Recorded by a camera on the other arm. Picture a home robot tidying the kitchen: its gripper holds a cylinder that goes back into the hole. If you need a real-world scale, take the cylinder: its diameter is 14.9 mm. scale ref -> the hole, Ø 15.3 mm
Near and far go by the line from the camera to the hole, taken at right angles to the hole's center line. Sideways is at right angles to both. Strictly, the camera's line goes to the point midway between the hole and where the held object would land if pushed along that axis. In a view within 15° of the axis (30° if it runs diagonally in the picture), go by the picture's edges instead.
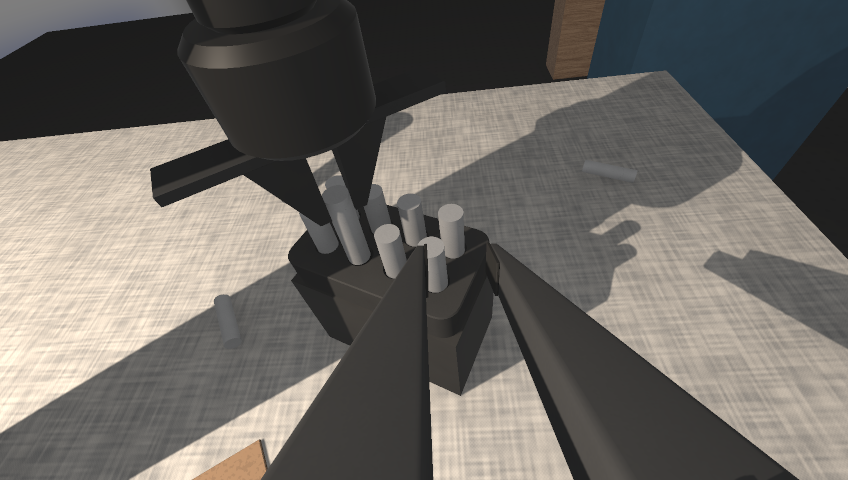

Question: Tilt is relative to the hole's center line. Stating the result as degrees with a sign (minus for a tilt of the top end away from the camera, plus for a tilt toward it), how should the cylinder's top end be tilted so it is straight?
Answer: -2°

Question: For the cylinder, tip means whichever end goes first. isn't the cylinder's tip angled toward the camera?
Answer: no

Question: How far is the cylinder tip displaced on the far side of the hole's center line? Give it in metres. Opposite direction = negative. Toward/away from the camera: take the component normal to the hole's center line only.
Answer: 0.000

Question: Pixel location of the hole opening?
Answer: (360, 255)

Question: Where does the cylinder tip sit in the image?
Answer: (359, 255)

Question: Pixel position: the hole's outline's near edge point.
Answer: (363, 263)

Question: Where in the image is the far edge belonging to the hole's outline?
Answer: (357, 247)

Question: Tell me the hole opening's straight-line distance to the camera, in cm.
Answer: 24.7 cm

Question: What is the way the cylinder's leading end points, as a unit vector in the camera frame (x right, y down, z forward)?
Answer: [0.10, 0.62, 0.78]

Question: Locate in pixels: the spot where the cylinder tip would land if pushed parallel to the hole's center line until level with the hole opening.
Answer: (359, 256)
